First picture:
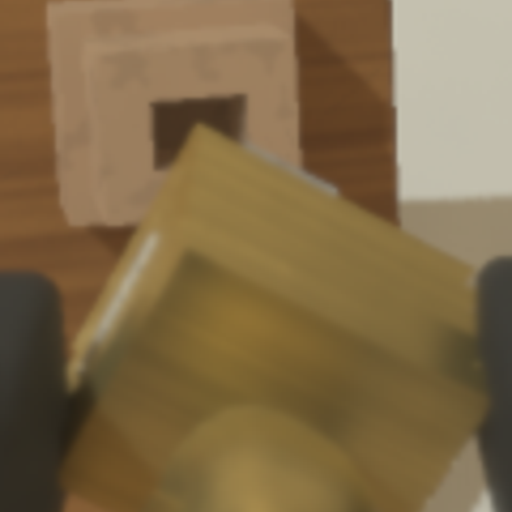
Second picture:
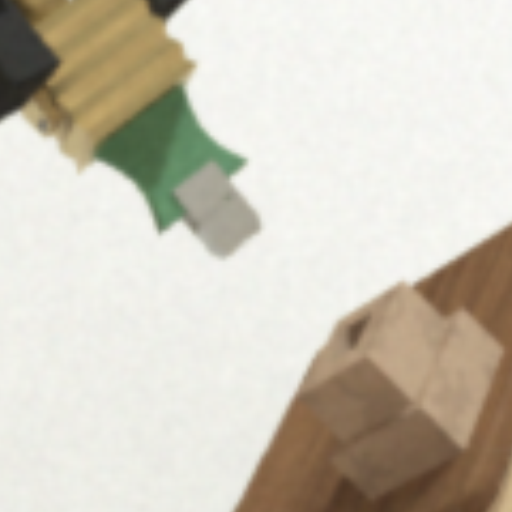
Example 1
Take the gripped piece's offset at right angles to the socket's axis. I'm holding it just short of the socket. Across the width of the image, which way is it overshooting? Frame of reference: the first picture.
To the right.

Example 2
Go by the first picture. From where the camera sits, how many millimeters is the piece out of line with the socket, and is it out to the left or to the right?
2 mm, to the right

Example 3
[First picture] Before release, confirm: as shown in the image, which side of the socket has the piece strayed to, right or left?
Right

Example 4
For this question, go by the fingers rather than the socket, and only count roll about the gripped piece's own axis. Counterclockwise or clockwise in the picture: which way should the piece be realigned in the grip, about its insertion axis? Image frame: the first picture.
counterclockwise

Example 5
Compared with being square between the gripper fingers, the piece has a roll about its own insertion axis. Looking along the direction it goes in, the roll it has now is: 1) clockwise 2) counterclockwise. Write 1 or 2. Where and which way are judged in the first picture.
1

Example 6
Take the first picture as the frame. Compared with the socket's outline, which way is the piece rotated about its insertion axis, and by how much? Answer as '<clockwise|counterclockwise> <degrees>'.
clockwise 31

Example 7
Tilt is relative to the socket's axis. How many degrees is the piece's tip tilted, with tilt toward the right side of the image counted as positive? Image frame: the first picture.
13°

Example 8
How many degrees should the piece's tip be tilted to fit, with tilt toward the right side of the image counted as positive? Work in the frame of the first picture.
-13°

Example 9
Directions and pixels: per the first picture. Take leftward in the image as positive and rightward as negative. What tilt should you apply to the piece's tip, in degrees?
13°

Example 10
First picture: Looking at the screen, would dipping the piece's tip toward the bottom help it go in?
Yes

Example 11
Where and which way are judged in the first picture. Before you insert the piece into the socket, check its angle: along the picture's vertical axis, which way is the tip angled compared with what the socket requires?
Up
